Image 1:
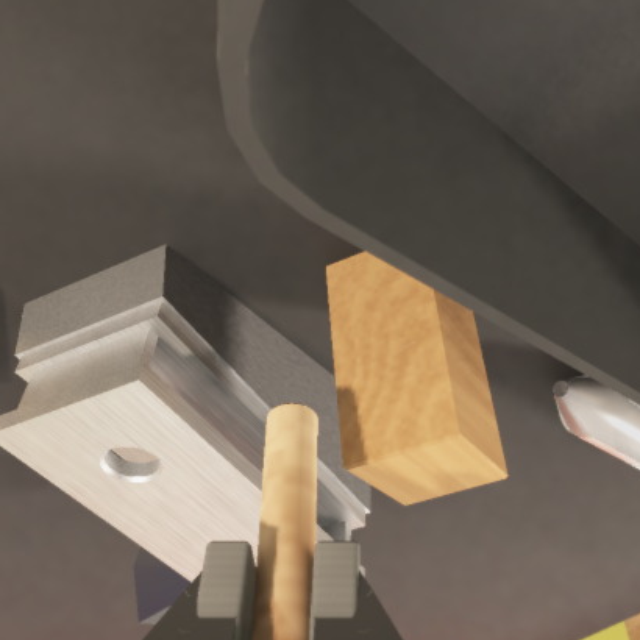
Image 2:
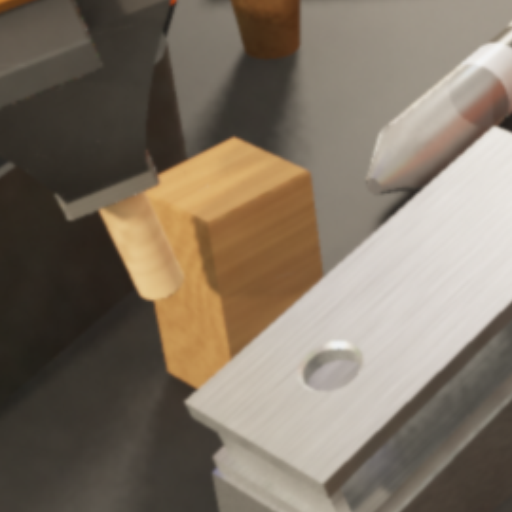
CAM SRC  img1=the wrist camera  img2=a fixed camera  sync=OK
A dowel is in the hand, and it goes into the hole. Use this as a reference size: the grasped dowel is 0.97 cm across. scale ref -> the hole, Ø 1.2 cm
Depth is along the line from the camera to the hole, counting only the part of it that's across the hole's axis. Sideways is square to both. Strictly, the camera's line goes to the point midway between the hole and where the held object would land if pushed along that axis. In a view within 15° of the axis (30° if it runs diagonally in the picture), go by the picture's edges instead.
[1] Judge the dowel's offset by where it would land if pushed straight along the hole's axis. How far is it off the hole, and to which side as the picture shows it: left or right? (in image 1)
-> 30.2 mm to the right

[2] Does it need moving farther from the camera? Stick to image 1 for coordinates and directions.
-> Yes.

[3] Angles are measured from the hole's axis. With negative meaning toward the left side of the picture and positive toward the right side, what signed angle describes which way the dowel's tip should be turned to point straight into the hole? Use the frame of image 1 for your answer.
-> +3°
